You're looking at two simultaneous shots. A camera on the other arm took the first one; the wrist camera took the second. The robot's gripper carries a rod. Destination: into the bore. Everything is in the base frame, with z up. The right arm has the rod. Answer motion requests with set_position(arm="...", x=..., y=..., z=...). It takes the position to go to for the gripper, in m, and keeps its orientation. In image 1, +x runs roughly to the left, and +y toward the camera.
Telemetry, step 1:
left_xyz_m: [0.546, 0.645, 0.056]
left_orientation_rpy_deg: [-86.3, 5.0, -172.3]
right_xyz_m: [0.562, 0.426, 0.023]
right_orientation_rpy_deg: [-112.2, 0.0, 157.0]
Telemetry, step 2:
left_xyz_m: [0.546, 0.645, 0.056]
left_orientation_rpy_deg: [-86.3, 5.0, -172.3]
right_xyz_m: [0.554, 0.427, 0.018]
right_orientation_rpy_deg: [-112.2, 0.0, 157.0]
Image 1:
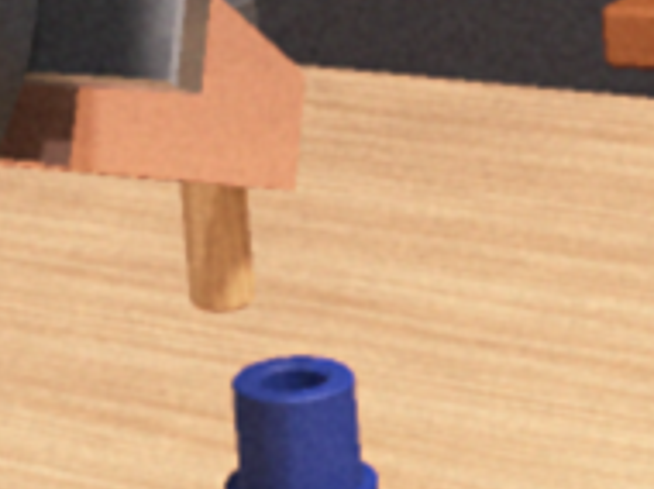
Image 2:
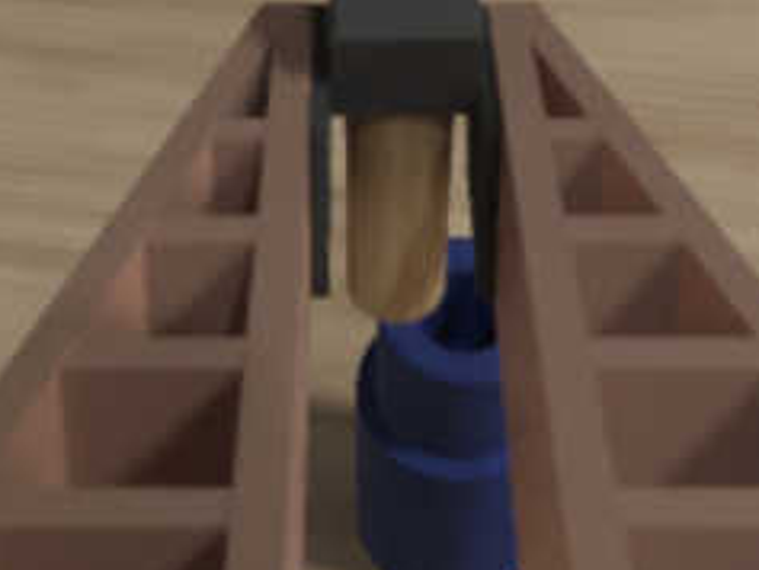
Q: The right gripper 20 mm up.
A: set_position(arm="right", x=0.554, y=0.427, z=0.038)
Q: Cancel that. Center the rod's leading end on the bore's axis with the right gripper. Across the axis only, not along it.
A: set_position(arm="right", x=0.546, y=0.425, z=0.018)
